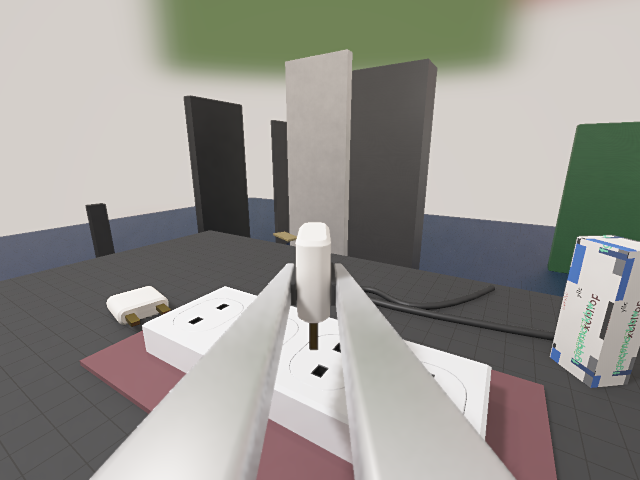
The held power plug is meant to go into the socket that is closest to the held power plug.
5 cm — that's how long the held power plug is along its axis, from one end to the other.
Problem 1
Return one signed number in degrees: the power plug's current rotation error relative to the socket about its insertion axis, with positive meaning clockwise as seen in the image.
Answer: -31

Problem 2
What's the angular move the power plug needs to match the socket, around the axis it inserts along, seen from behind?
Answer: 31 degrees clockwise

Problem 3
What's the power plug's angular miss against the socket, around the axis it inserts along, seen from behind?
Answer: 31 degrees counterclockwise

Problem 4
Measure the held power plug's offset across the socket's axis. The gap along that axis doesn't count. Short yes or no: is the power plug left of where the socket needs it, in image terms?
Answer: Yes

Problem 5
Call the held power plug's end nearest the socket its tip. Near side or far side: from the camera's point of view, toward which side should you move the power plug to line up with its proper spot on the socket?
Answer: Far side
